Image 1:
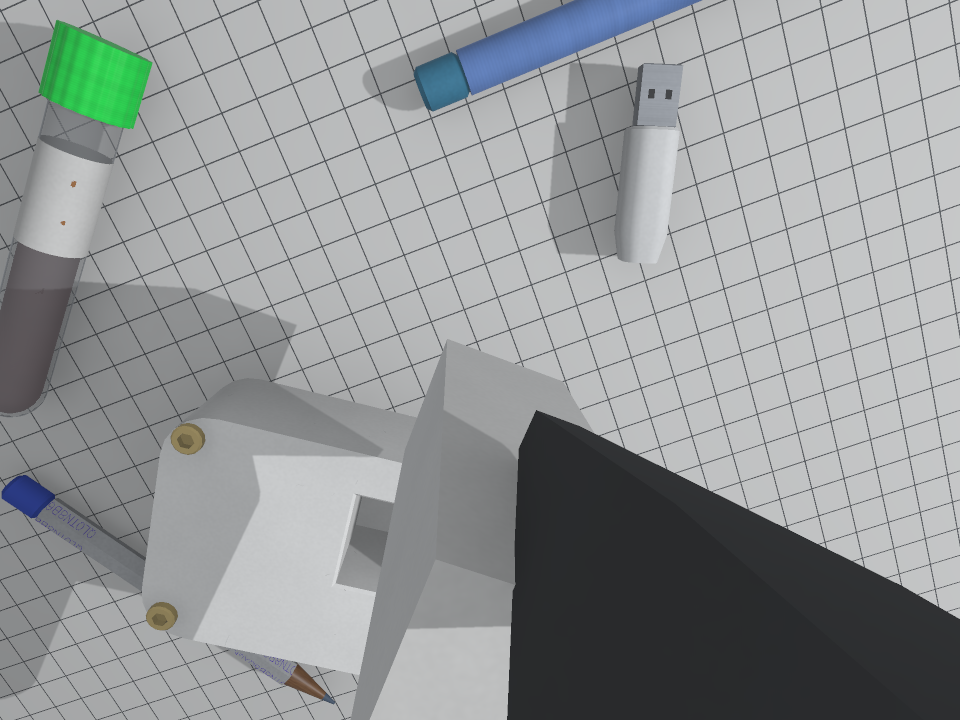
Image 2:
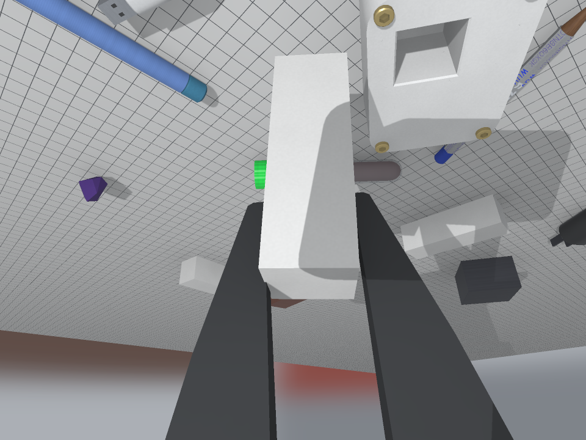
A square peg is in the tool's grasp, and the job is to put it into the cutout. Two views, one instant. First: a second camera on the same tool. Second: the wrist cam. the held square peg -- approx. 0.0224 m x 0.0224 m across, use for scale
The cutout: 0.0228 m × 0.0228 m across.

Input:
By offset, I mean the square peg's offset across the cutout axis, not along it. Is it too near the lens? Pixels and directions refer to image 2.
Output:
Yes
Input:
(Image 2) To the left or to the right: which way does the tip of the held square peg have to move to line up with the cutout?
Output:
Right
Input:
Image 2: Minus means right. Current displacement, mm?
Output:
40.0 mm
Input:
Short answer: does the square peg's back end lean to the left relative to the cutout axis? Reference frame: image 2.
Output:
Yes
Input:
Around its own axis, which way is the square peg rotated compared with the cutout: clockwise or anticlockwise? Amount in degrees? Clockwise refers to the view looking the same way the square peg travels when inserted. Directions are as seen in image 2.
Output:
6.3 degrees clockwise
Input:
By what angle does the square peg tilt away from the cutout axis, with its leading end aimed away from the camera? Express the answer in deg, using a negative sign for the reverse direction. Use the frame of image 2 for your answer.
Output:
+1.5
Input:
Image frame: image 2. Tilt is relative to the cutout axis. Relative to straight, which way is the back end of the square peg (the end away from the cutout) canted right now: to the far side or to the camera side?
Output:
Camera side
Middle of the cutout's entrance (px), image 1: [396, 553]
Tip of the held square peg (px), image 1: [483, 415]
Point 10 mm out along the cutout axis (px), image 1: [390, 581]
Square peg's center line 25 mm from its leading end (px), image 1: [490, 472]
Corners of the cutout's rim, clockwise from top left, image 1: [355, 496], [459, 520], [434, 606], [334, 585]
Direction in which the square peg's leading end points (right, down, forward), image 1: [-0.04, -0.24, 0.97]
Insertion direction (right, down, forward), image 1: [-0.01, -0.28, 0.96]
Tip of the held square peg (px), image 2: [312, 82]
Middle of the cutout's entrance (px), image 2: [428, 55]
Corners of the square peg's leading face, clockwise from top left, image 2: [275, 56], [346, 52], [344, 106], [282, 108]
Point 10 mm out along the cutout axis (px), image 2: [434, 75]
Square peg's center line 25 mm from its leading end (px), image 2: [311, 140]
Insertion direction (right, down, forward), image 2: [-0.02, -0.88, 0.48]
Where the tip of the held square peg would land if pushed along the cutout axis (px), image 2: [310, 55]
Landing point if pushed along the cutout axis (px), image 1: [482, 391]
